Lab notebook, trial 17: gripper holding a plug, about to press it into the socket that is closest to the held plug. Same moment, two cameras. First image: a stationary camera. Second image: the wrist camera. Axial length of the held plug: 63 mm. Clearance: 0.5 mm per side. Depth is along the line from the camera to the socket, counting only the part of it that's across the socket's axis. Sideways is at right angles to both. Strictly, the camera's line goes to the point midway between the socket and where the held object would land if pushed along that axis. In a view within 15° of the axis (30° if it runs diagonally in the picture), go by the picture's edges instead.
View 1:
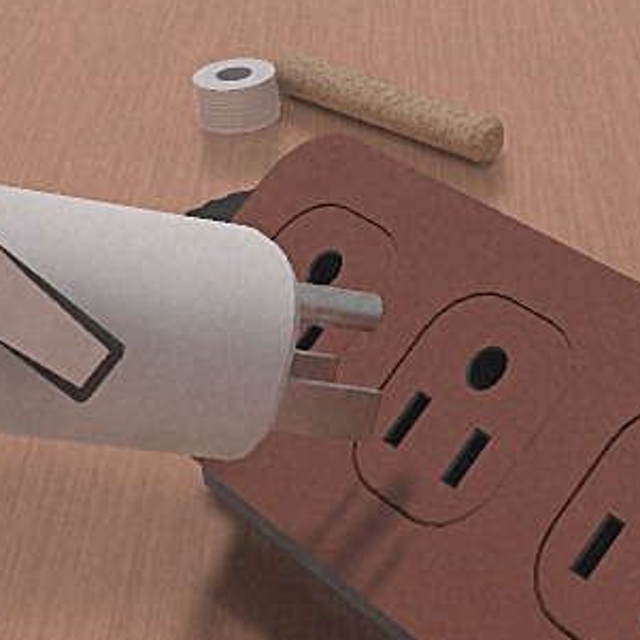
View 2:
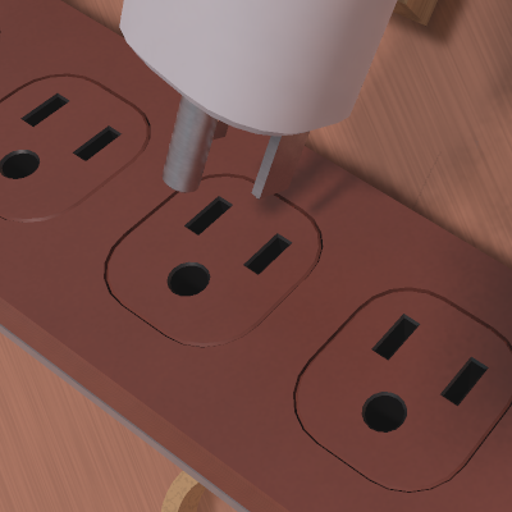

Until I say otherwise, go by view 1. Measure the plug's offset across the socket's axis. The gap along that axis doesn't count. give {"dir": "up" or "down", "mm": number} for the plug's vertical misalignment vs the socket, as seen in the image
{"dir": "down", "mm": 3}

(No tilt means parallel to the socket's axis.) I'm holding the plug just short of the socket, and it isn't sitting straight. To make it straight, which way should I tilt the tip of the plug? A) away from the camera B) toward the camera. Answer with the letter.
A

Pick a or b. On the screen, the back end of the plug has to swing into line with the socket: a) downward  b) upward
b

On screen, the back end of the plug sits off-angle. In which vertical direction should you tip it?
Up

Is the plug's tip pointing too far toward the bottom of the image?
No

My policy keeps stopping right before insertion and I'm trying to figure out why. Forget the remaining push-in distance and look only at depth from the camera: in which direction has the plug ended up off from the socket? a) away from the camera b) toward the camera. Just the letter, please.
a
